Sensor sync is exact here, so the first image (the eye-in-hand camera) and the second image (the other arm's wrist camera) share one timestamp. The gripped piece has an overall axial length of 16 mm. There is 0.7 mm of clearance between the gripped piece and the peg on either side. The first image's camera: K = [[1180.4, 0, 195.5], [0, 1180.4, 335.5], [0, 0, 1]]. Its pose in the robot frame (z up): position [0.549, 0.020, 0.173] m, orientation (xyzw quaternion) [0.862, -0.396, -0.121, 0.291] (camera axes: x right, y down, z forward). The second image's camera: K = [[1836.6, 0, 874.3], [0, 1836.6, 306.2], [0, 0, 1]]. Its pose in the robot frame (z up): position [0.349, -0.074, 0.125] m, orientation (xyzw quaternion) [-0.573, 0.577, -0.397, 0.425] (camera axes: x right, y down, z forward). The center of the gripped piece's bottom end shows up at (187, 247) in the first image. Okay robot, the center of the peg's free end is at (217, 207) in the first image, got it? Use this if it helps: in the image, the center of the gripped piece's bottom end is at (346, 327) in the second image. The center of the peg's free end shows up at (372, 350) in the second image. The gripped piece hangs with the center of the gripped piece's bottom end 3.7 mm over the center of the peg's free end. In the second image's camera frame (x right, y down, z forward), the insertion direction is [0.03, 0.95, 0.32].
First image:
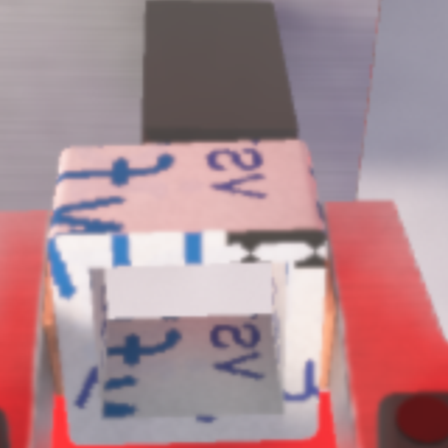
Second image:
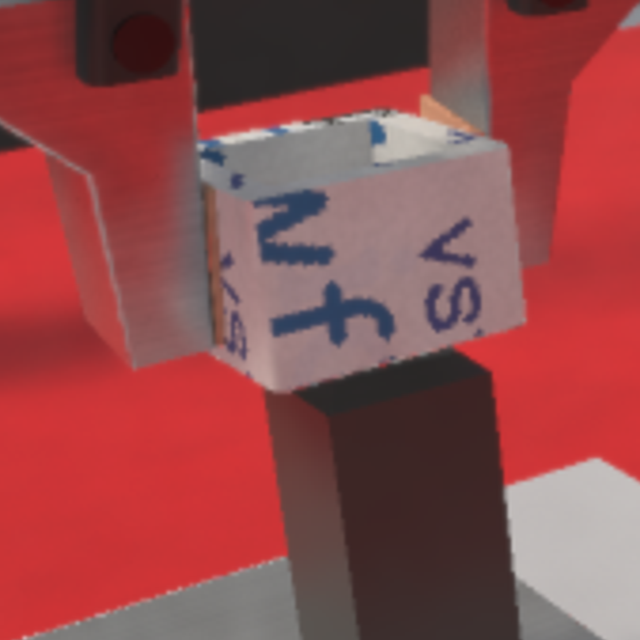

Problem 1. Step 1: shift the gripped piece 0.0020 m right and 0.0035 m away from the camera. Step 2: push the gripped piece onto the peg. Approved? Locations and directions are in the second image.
Not yet. Twist the gripped piece 2.8° clockwise, as seen from its rear end. Then make that move, and slide it straight on.

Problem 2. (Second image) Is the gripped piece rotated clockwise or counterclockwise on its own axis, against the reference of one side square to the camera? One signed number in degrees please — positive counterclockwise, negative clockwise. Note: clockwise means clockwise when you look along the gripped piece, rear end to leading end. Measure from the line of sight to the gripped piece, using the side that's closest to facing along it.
23.6
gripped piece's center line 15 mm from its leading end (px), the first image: (190, 336)
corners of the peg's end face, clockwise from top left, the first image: (161, 155), (279, 156), (271, 255), (160, 254)
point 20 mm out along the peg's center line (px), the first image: (226, 322)
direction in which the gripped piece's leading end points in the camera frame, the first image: [-0.02, -0.60, 0.80]
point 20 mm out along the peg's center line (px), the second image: (344, 135)
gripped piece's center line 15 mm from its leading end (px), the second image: (324, 162)
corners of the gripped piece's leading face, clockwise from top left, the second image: (164, 329), (404, 269), (531, 324), (276, 396)
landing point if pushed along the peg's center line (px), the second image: (351, 365)
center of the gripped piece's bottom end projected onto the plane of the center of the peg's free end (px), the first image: (187, 228)

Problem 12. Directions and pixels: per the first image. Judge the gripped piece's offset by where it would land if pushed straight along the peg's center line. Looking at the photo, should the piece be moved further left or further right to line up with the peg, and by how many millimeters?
Further right, 3.3 mm
